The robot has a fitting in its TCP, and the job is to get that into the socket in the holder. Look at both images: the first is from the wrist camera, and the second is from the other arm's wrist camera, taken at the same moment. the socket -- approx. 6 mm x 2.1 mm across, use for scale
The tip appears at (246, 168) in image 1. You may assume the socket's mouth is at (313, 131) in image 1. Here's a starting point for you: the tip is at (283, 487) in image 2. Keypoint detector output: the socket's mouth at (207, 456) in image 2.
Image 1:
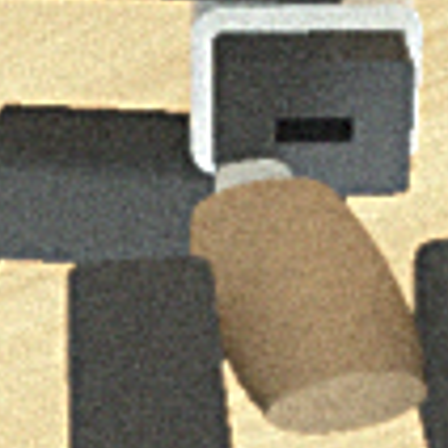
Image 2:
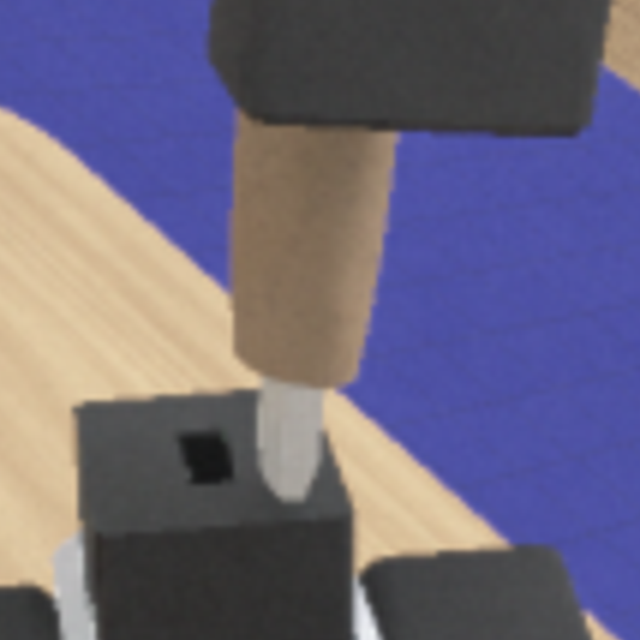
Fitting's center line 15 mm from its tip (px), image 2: (313, 146)
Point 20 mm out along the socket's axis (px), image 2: (193, 25)
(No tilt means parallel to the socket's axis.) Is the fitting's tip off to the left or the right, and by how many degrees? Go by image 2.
The left, 6.1°
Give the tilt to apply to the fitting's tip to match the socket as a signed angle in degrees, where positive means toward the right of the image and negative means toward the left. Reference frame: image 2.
+6.1°
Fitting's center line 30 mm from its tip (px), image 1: (347, 402)
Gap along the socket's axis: 0 mm
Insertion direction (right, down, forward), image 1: [-0.02, -0.51, 0.86]
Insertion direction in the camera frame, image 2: [0.06, 0.87, 0.50]
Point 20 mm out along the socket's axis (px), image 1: (337, 247)
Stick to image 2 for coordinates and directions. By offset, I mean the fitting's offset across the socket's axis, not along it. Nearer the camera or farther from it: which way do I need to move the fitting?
Farther from it.
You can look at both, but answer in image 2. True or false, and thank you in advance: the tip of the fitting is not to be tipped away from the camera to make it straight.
False
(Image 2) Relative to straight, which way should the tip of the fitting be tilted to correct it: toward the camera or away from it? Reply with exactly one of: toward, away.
away
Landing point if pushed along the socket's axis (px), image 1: (245, 165)
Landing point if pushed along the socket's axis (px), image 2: (283, 497)
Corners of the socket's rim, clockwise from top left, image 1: (275, 119), (352, 117), (351, 142), (275, 144)
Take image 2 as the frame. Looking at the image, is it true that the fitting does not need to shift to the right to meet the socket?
Yes
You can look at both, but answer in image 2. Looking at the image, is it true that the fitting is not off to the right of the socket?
No
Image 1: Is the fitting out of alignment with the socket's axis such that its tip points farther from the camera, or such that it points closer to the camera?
Closer
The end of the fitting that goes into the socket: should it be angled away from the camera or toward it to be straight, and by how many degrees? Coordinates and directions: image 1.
Away from the camera, 8.8°
